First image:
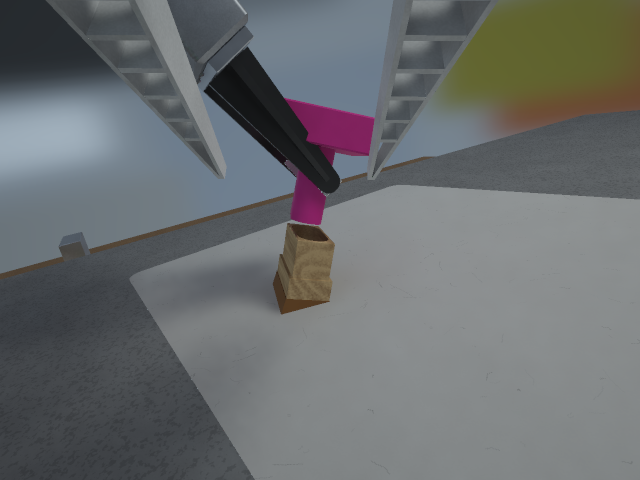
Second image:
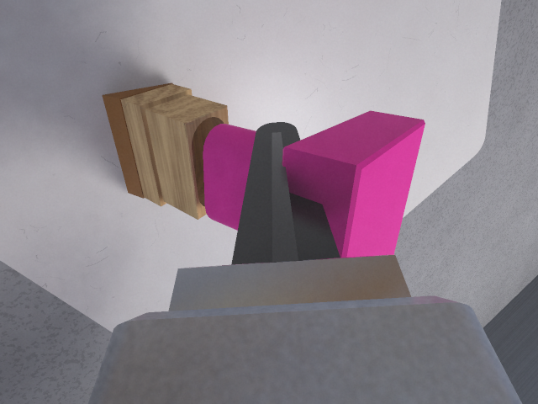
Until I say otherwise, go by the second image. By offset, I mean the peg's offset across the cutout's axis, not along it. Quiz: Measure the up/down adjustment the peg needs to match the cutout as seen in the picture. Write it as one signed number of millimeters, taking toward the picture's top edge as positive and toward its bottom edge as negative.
+2.3 mm

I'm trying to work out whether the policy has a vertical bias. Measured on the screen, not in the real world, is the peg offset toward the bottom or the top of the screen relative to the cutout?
Bottom

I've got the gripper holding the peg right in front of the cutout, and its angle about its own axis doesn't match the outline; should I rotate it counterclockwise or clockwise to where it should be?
Rotate it 8° counterclockwise.

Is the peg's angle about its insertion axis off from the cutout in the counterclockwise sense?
No.

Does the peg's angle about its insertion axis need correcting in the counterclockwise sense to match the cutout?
Yes.

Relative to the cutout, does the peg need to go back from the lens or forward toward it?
Back from the lens, 3.8 mm.

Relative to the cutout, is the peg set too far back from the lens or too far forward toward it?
Too far forward toward the lens, 3.8 mm.

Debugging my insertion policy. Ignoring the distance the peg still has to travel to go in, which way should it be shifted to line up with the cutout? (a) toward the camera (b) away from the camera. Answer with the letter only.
b

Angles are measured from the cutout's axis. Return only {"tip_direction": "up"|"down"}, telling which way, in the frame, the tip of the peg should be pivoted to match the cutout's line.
{"tip_direction": "up"}

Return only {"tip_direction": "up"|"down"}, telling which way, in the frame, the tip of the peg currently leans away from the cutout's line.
{"tip_direction": "down"}

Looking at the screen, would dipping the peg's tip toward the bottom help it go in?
No

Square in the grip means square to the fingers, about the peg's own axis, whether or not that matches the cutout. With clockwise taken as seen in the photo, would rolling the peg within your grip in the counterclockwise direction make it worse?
No

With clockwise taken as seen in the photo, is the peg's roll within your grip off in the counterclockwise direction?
No
